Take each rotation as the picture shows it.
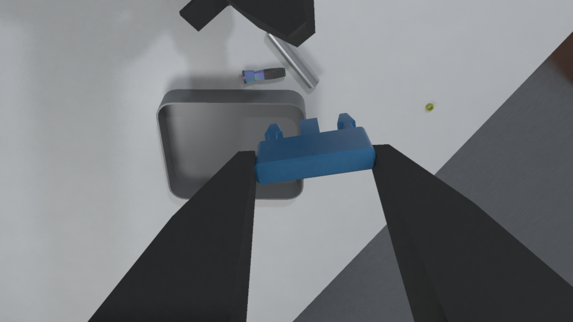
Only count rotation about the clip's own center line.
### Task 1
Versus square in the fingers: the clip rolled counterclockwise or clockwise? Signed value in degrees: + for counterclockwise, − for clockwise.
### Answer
6
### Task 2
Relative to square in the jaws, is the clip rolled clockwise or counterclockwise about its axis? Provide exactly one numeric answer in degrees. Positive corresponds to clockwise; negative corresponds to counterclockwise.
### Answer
-6
